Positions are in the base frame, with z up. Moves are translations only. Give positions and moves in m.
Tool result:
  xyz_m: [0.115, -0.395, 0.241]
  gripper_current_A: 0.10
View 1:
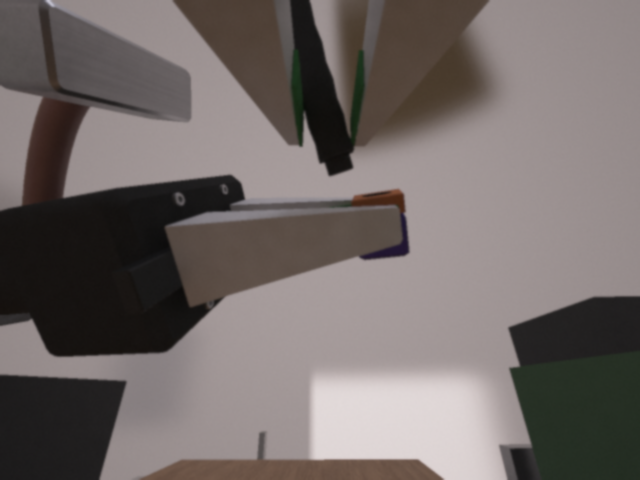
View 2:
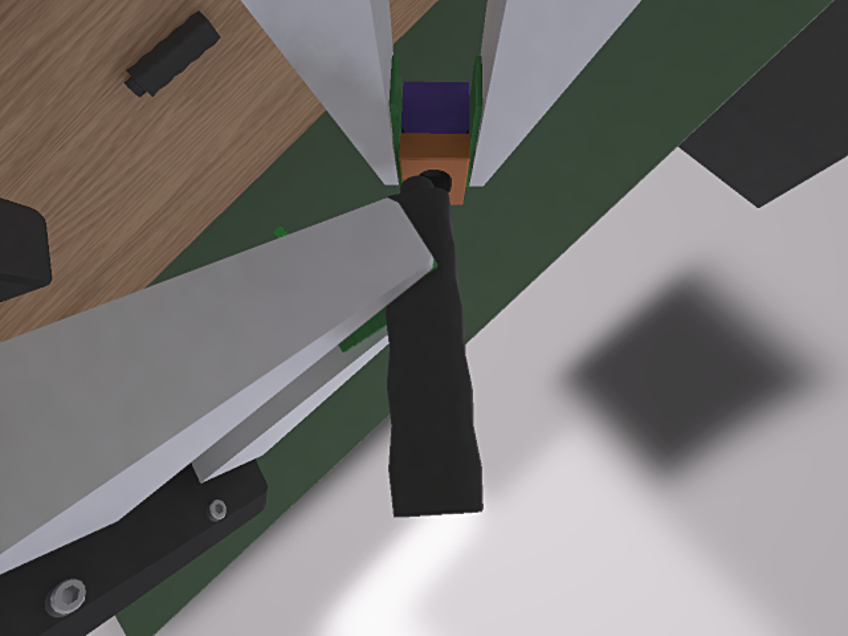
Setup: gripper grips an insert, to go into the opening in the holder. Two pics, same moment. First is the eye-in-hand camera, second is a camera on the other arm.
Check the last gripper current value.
0.10 A

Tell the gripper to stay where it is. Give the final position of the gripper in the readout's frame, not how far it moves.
[0.115, -0.395, 0.241]
